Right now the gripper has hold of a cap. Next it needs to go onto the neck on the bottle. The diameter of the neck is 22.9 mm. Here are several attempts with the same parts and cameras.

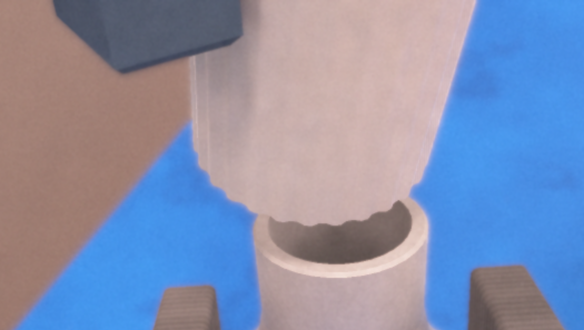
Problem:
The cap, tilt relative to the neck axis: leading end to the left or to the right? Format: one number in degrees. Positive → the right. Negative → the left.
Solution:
-8
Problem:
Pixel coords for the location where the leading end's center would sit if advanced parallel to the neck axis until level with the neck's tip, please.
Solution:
(315, 223)

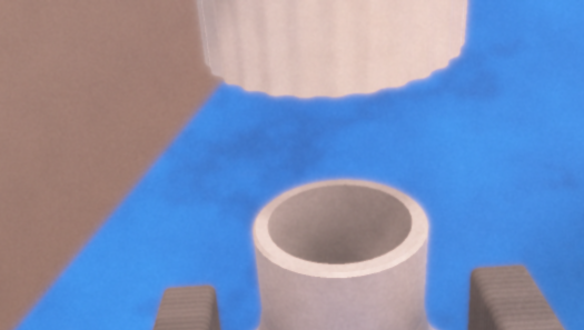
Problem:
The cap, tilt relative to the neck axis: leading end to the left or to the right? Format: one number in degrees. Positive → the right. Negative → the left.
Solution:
0
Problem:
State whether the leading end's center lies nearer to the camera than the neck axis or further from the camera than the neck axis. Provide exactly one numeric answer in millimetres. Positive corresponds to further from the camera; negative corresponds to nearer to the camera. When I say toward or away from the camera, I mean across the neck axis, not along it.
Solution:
-0.3
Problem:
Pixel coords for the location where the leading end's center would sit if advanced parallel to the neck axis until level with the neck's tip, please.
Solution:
(337, 223)

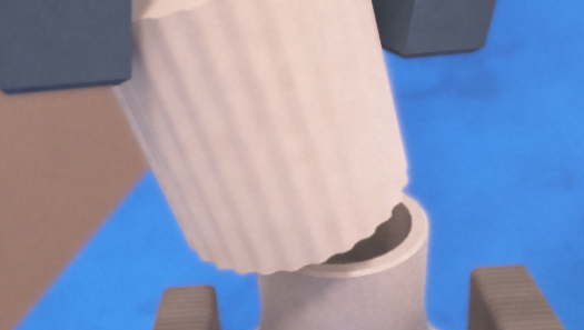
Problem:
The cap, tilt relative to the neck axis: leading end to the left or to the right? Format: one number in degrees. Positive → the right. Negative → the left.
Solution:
12
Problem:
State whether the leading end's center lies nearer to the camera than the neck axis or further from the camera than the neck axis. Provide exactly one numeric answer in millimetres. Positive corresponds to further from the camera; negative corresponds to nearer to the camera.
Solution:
-2.6
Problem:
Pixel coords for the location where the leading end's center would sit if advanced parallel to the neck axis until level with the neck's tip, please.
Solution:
(295, 235)

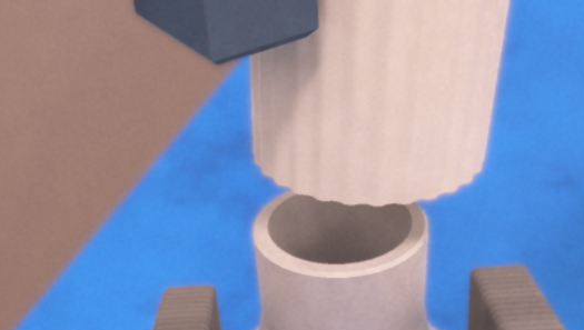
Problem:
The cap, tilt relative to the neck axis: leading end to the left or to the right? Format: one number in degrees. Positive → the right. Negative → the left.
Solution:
-3
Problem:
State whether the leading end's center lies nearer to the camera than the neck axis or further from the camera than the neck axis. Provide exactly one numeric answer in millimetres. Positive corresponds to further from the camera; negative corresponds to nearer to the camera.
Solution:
2.7
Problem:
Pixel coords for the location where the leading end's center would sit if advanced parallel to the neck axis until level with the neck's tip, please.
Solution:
(366, 209)

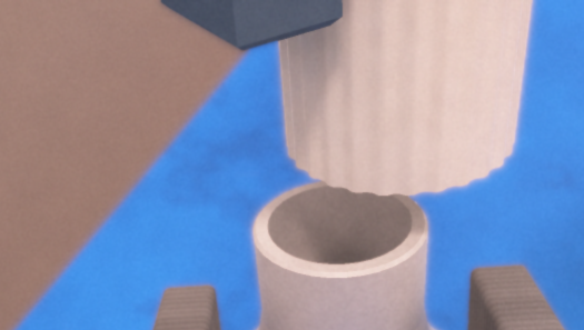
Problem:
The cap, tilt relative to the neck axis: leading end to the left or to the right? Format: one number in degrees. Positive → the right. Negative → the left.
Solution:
0
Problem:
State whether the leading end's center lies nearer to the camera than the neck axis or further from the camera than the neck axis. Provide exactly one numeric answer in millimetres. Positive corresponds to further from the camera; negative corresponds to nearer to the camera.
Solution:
5.9
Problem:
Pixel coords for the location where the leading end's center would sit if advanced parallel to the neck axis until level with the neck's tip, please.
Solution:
(395, 196)

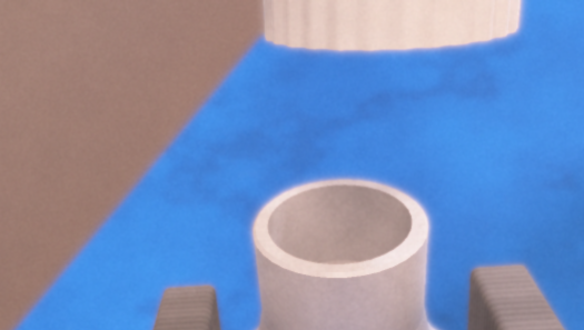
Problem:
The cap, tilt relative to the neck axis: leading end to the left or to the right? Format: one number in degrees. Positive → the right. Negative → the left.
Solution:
-1
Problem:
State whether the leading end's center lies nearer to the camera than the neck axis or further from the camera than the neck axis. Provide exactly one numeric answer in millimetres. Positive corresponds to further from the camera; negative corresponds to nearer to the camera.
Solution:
4.5
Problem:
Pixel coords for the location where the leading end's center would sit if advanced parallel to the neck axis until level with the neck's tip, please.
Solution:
(385, 202)

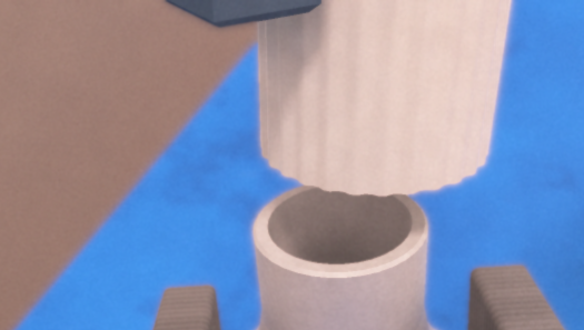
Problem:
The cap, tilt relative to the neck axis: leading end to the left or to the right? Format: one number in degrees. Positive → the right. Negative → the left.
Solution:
-3
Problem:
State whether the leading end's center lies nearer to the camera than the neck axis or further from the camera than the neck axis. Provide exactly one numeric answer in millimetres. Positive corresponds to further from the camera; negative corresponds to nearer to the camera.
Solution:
4.5
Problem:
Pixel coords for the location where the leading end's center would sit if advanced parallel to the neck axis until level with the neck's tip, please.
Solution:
(371, 202)

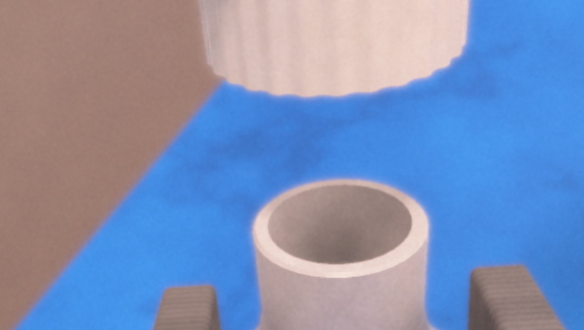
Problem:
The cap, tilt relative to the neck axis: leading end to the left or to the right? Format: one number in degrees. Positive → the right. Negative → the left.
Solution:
0
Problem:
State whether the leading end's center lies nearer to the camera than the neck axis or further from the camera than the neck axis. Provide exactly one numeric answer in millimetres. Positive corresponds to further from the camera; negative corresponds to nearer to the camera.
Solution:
0.0
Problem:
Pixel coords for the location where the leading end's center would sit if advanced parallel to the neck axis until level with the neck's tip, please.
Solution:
(338, 221)
